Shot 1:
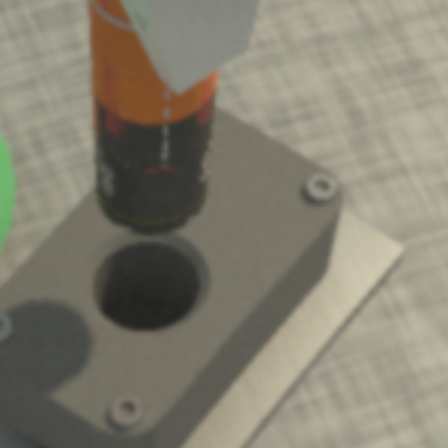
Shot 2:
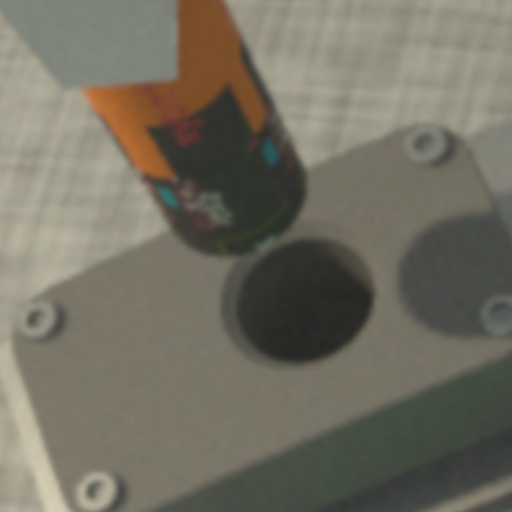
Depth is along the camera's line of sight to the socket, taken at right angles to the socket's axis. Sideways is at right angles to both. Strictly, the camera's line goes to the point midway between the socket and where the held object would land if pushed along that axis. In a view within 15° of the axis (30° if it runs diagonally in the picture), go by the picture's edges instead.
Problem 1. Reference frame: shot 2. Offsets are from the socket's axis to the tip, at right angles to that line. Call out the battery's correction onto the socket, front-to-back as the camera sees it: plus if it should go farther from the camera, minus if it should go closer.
-0.9 mm
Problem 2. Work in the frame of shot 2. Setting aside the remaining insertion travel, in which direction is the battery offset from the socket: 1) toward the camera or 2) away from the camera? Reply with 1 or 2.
2
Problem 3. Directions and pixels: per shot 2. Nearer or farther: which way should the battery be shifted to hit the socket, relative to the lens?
Nearer
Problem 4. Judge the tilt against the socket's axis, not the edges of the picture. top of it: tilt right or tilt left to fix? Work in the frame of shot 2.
left
